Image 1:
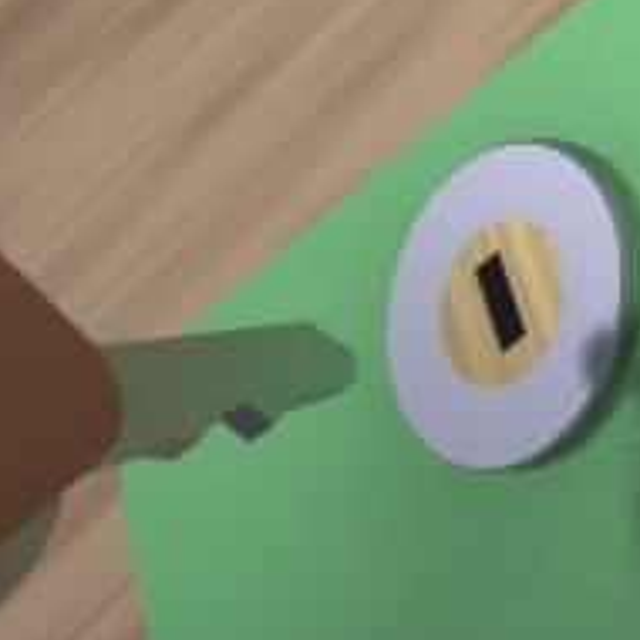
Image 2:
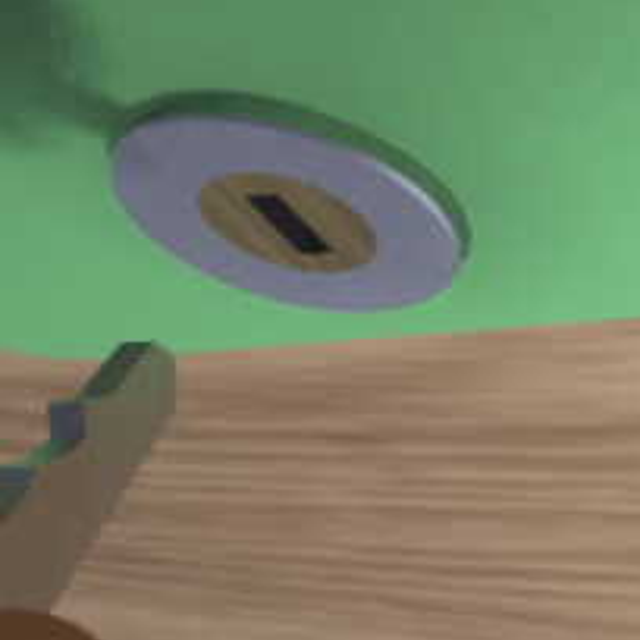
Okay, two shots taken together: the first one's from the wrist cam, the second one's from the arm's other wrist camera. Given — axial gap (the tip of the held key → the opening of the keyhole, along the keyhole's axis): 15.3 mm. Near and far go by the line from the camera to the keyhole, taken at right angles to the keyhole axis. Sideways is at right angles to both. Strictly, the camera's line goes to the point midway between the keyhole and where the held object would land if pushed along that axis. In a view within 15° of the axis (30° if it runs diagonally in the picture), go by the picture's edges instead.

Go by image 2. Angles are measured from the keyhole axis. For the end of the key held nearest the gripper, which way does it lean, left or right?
right

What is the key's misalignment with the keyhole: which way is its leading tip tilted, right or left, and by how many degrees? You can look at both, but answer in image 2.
Left, 2 degrees

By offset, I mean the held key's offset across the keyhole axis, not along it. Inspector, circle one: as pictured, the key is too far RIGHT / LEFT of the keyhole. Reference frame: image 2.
Left

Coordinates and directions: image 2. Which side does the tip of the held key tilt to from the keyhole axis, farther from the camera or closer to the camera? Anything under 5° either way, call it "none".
none

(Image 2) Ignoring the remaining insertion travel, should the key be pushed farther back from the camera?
Yes.

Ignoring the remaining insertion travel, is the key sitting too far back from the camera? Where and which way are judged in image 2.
No.

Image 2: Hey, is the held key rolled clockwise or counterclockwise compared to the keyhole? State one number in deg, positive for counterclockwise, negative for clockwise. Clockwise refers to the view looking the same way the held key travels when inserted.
-3

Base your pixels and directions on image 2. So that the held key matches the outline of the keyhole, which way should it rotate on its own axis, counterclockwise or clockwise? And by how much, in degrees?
counterclockwise, 3°
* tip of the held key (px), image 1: (343, 373)
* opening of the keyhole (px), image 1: (500, 301)
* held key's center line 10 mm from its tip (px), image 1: (200, 395)
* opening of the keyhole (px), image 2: (289, 224)
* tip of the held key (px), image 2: (148, 349)
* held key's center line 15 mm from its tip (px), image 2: (21, 541)
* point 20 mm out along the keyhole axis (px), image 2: (149, 430)
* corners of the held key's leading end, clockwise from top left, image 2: (120, 342), (154, 341), (174, 357), (141, 358)
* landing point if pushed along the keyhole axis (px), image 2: (257, 196)
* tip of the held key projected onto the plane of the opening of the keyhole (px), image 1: (516, 339)
